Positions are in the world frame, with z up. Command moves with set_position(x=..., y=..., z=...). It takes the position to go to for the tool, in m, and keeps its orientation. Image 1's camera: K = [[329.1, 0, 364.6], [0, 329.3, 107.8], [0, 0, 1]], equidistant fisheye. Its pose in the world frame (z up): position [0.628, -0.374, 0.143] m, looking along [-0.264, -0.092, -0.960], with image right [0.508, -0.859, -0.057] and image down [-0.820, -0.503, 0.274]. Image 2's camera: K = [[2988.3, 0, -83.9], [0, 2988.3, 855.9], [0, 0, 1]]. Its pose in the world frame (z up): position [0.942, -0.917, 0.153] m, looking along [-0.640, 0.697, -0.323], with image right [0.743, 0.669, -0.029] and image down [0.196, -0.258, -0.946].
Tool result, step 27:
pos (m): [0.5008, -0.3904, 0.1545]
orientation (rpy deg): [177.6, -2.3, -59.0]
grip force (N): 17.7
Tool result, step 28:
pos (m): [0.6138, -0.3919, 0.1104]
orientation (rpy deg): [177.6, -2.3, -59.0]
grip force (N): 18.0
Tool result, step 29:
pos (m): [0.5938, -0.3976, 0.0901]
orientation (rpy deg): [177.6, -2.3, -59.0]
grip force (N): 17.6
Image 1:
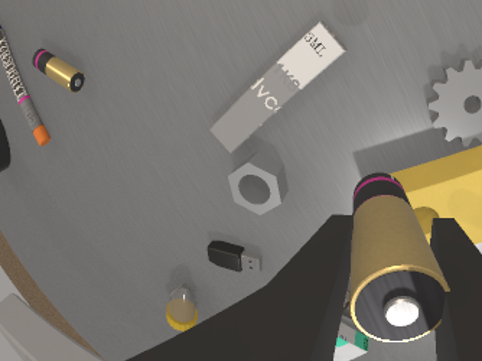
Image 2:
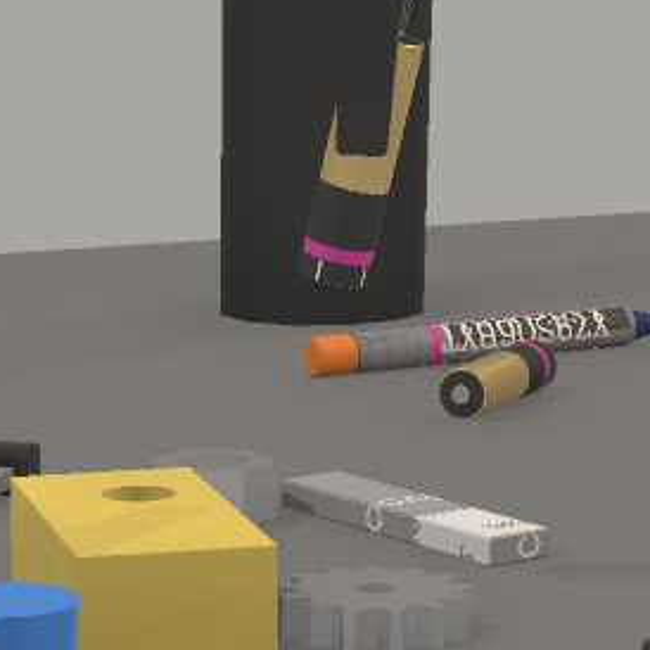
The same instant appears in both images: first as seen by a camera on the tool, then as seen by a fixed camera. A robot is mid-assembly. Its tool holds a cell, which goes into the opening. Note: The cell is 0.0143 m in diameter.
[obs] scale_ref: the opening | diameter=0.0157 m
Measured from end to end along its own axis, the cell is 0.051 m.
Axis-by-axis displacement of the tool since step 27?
[0.0930, -0.0072, -0.0644]
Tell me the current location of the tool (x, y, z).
[0.5938, -0.3976, 0.0901]
